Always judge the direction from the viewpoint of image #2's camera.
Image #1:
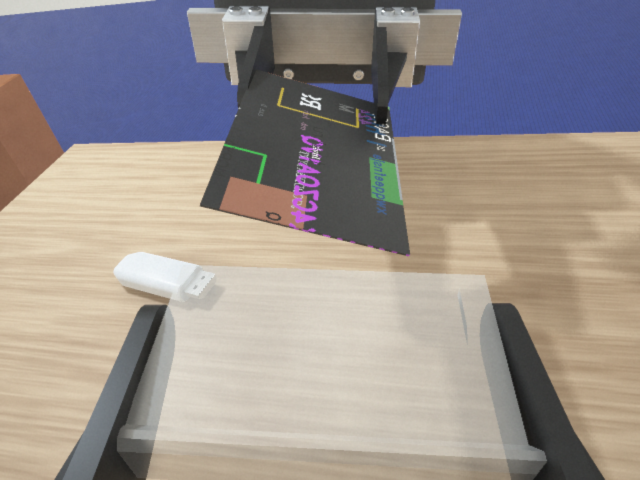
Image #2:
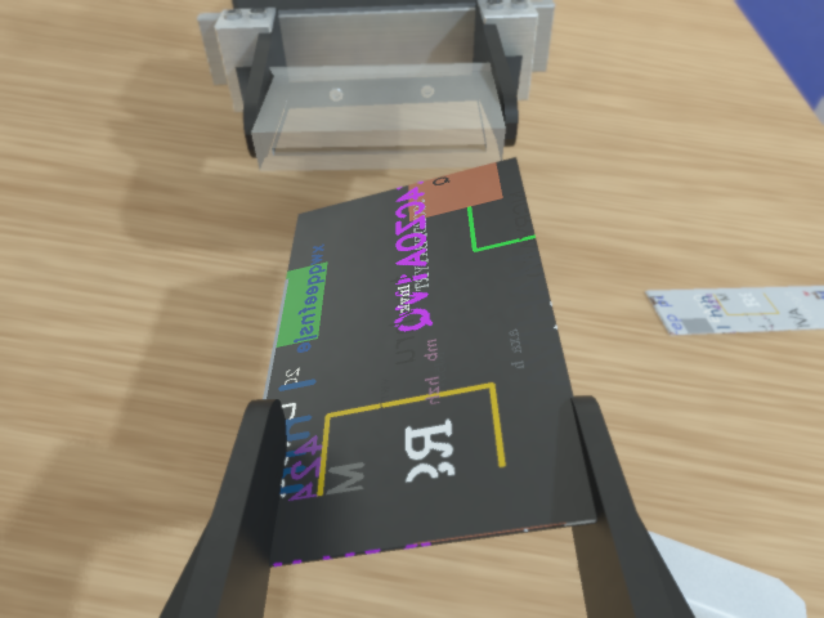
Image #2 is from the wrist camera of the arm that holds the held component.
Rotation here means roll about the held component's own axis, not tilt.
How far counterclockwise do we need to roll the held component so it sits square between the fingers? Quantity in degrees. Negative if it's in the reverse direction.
-16

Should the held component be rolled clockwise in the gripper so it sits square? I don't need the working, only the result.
Yes
